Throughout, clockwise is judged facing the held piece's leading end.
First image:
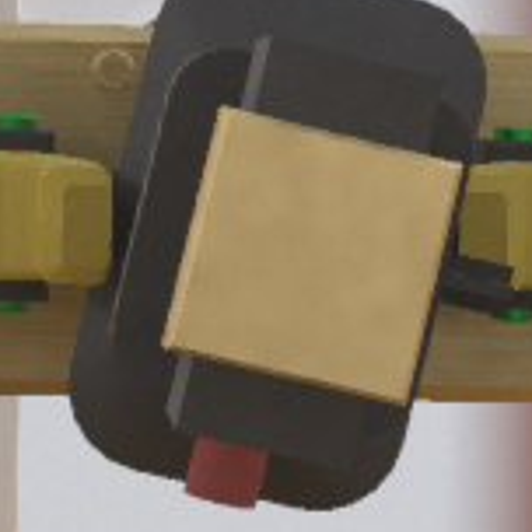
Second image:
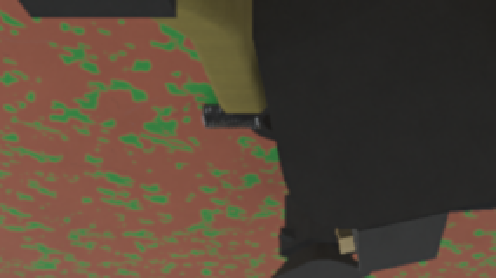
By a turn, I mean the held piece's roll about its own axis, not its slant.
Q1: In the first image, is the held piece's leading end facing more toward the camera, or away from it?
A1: toward

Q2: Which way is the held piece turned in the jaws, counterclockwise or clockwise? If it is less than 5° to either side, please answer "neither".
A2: clockwise

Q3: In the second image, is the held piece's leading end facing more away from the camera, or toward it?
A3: away
